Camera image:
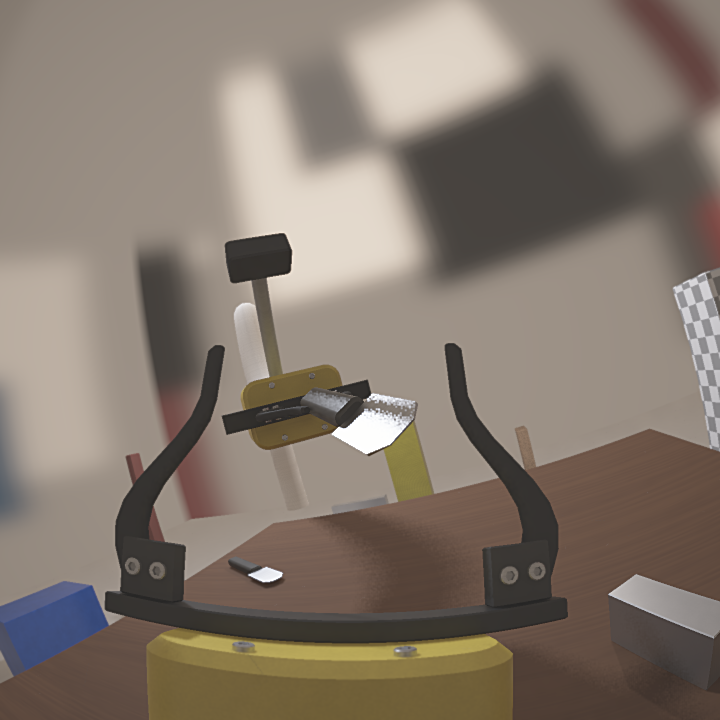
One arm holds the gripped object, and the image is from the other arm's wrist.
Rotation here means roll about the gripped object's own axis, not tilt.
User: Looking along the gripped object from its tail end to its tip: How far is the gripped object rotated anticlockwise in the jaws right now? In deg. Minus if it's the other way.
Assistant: -30

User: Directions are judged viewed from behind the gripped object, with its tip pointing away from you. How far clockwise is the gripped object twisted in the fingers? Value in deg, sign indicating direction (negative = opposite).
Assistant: 30

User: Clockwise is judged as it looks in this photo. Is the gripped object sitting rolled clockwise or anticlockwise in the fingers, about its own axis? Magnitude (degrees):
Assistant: 30° anticlockwise
